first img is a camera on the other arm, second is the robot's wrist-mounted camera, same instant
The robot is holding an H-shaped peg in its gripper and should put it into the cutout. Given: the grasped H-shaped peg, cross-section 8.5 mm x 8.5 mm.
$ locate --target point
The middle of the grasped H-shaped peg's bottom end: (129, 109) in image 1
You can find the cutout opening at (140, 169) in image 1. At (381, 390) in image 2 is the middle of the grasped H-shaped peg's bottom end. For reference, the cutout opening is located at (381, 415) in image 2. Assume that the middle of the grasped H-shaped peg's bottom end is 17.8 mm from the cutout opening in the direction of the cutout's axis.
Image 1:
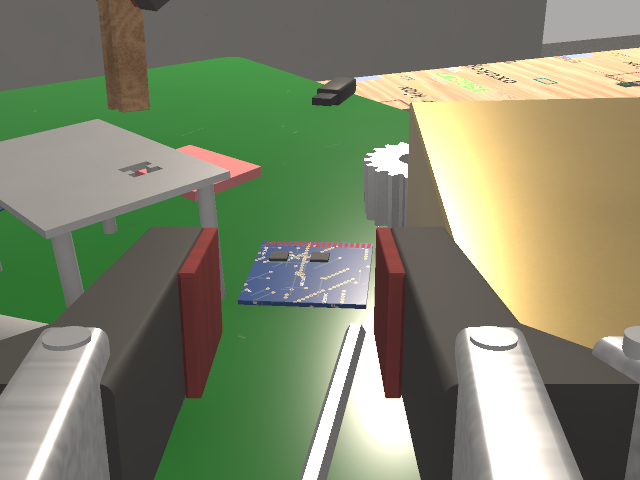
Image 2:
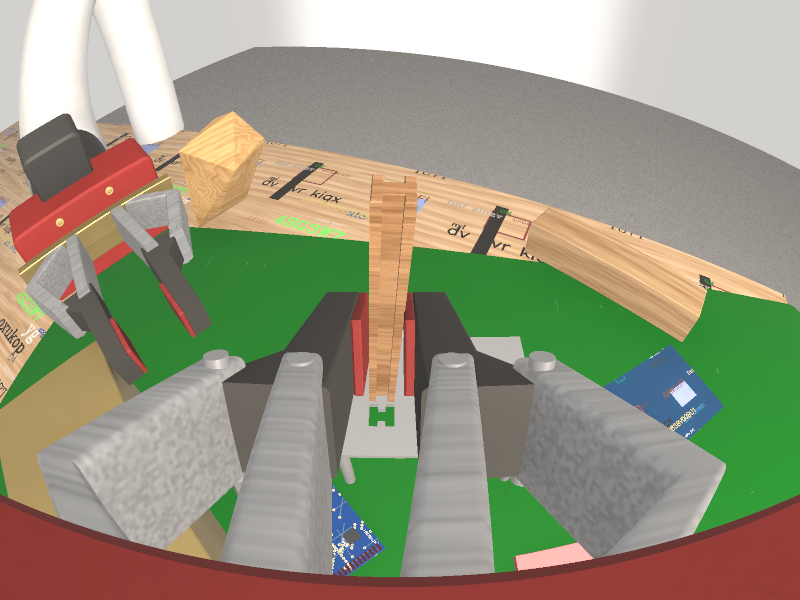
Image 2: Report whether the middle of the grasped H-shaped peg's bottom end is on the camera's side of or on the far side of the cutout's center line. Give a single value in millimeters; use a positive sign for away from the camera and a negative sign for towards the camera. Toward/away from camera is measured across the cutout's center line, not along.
0
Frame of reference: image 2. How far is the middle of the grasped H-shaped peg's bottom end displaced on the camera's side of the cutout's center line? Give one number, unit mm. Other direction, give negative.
0
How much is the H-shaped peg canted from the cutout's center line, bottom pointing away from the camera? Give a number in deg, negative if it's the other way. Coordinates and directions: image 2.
+7
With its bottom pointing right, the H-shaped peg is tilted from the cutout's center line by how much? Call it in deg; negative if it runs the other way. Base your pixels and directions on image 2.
-3
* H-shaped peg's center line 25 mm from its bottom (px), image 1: (121, 16)
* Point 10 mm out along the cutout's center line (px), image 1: (135, 136)
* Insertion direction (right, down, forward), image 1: [0.03, 0.90, 0.44]
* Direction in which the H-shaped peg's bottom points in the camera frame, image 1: [-0.01, 0.94, 0.33]
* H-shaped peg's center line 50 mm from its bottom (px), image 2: (386, 303)
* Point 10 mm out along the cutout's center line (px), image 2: (380, 402)
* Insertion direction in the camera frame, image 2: [0.00, 0.69, 0.72]
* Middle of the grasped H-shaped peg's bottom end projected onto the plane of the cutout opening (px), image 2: (383, 414)
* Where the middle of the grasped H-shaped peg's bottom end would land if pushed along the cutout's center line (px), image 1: (138, 168)
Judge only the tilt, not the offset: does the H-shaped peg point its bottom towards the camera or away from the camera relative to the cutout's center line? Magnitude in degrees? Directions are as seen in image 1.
Towards, 6 deg
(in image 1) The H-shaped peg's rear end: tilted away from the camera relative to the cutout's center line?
Yes
